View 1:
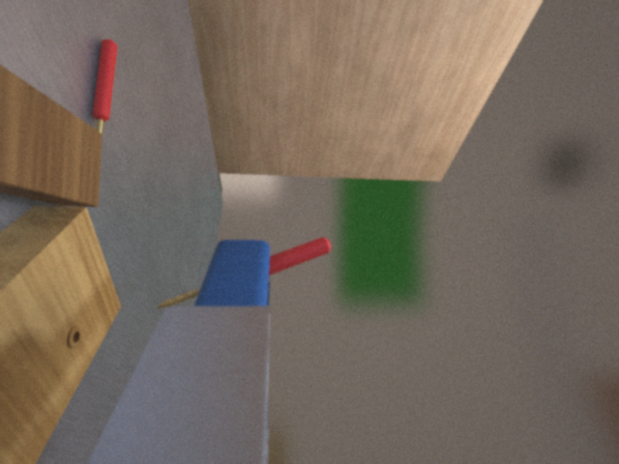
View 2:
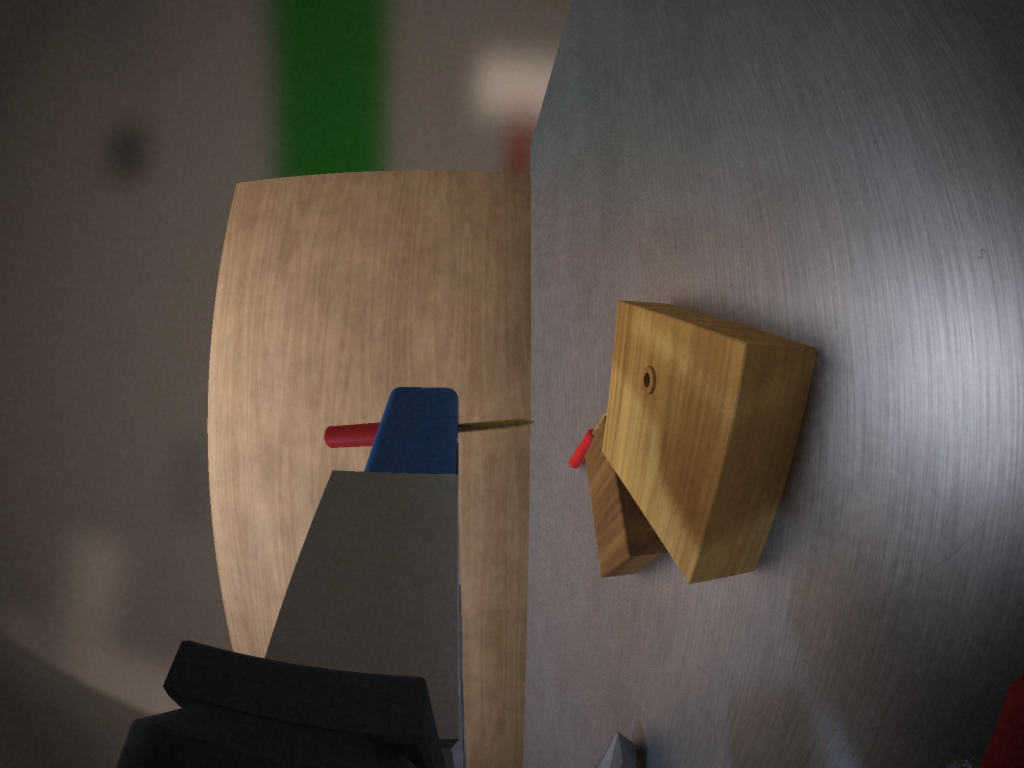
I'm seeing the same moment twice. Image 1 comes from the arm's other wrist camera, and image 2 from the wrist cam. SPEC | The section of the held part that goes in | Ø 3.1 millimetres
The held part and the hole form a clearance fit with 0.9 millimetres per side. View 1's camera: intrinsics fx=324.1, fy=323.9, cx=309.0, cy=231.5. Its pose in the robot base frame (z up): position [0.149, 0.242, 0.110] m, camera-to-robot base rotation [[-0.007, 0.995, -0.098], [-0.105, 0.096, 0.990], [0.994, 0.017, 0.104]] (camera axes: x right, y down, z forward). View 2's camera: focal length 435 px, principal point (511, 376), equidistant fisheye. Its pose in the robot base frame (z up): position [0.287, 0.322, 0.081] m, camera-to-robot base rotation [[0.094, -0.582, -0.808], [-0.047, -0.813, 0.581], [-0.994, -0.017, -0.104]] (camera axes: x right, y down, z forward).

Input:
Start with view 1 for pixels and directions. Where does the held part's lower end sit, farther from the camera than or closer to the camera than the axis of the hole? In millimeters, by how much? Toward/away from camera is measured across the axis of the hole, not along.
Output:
closer, 10 mm
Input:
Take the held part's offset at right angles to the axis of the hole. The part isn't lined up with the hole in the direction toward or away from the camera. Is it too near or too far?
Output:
Too near
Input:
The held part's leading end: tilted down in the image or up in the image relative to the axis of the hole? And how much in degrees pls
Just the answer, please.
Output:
down, 21 deg
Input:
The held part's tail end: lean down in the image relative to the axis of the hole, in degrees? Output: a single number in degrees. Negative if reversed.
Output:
-21
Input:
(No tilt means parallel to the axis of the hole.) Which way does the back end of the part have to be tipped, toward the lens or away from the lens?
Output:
Toward the lens
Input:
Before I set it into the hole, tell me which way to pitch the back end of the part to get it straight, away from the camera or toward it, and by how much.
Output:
Toward the camera by 2°
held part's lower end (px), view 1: (156, 307)
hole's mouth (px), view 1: (76, 337)
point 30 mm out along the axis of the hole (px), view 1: (148, 336)
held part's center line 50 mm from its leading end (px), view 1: (266, 266)
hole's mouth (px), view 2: (646, 380)
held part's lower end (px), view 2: (534, 421)
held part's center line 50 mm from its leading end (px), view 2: (396, 432)
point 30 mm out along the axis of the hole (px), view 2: (556, 378)
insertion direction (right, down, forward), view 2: [0.99, 0.02, 0.10]
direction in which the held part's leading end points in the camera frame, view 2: [0.96, -0.11, -0.25]
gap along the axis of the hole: 36 mm
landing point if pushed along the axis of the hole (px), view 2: (638, 421)
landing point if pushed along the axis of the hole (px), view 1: (67, 308)
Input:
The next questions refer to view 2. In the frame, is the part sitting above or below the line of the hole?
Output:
Below
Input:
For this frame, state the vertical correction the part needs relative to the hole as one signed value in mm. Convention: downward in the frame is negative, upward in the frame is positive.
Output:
+13 mm
